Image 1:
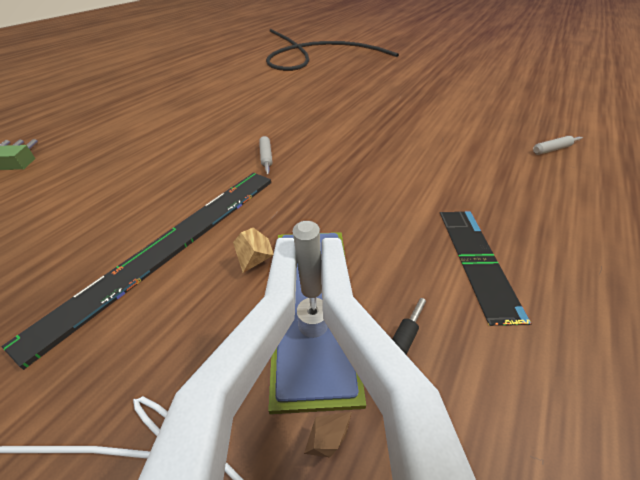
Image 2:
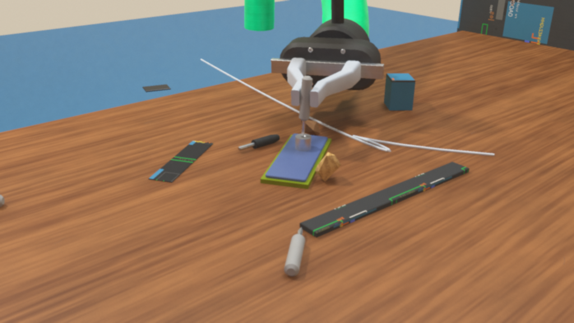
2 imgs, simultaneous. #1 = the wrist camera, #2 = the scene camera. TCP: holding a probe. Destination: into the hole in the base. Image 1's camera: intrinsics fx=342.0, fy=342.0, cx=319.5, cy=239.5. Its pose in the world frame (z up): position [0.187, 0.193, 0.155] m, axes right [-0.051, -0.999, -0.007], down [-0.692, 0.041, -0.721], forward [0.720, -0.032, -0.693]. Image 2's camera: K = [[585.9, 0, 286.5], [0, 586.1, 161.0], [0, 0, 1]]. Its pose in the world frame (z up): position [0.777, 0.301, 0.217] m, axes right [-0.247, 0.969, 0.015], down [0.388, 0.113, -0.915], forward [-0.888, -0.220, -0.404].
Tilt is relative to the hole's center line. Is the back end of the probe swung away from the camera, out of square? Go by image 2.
Yes

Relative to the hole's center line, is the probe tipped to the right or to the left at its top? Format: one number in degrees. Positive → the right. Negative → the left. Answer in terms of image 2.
+3

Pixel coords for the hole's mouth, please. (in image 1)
(312, 310)

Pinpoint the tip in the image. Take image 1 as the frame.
(314, 310)

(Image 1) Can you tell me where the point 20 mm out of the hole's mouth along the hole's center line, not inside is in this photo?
(311, 283)

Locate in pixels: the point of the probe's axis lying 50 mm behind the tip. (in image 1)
(306, 238)

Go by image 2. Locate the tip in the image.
(302, 136)

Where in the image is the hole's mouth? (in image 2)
(303, 136)

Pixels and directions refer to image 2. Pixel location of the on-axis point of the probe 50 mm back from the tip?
(306, 83)

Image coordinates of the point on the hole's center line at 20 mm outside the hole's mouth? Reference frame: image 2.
(303, 116)

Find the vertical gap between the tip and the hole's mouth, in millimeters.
0.2 mm

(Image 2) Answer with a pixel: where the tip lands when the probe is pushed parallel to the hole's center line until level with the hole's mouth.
(302, 136)

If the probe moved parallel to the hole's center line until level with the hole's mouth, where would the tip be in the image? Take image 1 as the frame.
(314, 310)
